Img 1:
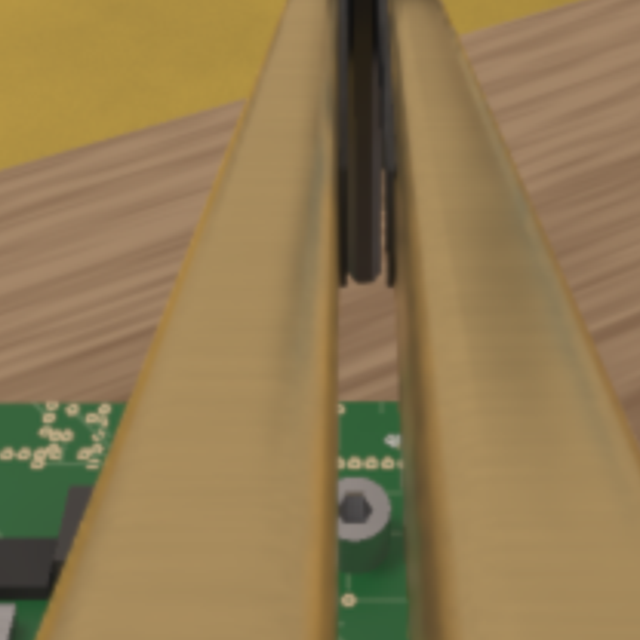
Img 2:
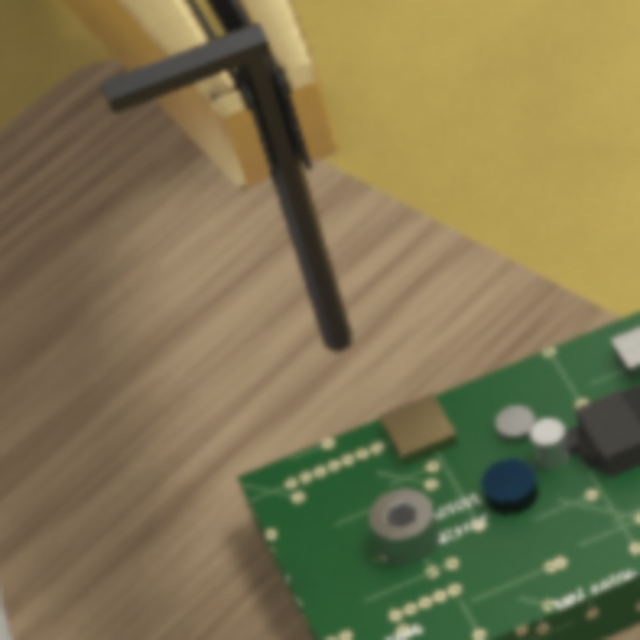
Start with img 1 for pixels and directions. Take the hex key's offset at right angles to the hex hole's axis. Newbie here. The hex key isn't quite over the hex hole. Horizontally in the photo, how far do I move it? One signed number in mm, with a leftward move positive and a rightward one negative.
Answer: +1 mm
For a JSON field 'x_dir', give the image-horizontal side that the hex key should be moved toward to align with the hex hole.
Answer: left
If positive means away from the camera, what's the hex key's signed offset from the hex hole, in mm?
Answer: +1 mm
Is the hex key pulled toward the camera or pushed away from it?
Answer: pushed
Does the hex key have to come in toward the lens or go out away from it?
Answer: in
